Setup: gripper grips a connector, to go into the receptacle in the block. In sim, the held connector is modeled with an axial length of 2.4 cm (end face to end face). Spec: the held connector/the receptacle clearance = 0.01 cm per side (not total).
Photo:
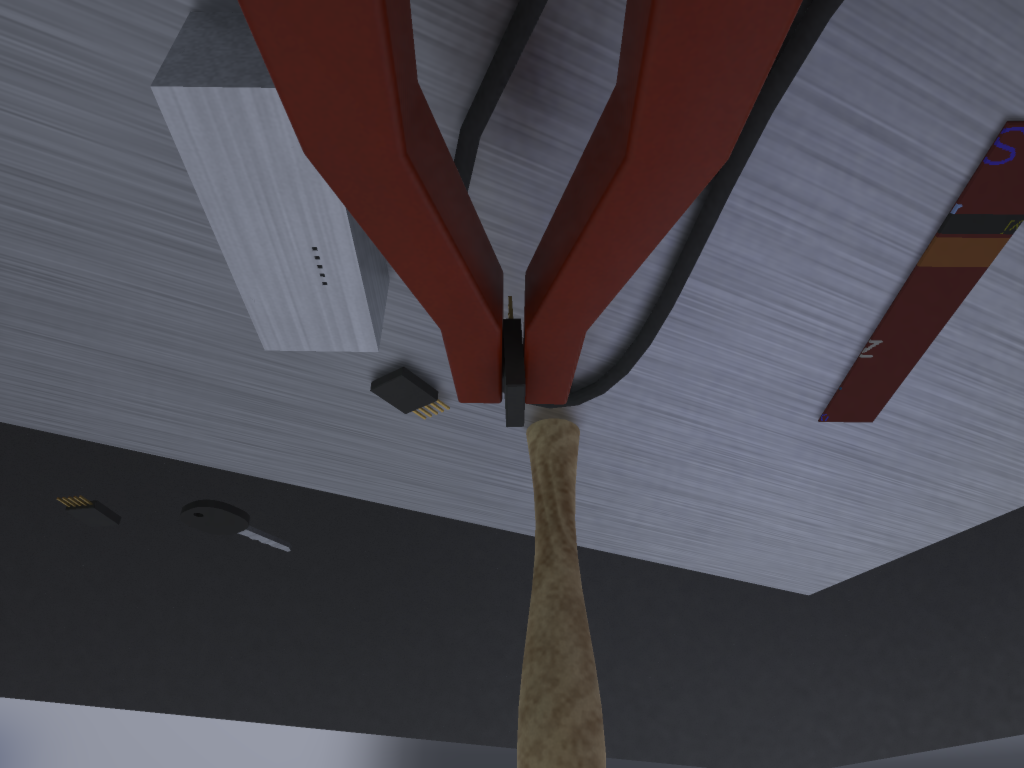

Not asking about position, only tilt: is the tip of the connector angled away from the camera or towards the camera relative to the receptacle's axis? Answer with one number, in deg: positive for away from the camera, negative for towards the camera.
+2
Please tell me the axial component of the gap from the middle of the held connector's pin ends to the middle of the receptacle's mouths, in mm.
8 mm
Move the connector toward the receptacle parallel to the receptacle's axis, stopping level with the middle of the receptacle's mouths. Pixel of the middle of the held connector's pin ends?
(510,285)
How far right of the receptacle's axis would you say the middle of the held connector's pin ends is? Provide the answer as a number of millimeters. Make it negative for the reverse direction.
+40
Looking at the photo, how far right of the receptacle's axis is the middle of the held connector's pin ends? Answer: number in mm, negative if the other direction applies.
+40
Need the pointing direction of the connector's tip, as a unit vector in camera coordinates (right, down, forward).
[-0.05, -0.79, 0.61]
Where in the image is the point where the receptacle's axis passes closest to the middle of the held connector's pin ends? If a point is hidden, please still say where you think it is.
(312,296)
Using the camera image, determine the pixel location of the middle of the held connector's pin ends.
(509,314)
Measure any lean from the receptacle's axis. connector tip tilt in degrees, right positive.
-3
